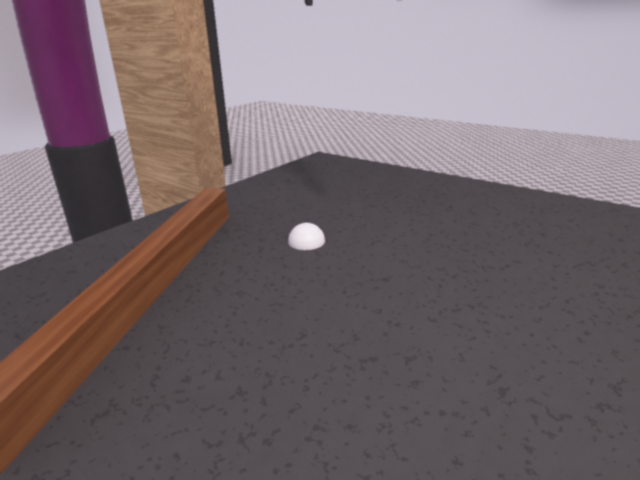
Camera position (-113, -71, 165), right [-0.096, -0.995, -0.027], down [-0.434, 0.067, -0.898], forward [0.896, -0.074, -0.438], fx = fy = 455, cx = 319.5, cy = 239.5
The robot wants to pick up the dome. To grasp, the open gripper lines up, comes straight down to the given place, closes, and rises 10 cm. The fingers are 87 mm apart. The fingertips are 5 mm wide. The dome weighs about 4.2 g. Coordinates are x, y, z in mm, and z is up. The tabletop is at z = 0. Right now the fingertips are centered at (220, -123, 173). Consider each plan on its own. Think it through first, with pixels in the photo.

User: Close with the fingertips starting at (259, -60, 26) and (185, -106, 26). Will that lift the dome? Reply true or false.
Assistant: Open fingertips: (270, 199) and (334, 231)
Their height above the table: 26 mm
Way in: clear.
Between the pads: nothing. They close 11 mm short of it.
Answer: false

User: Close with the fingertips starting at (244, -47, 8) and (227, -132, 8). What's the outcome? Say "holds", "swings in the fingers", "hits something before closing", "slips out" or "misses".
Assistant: Open fingertips: (256, 225) and (359, 227)
Their height above the table: 8 mm
Way in: clear.
The fingers overlap it by 4 mm from their tips.
They meet a corner or a slope.
That's too steep for friction to hold.
Answer: slips out
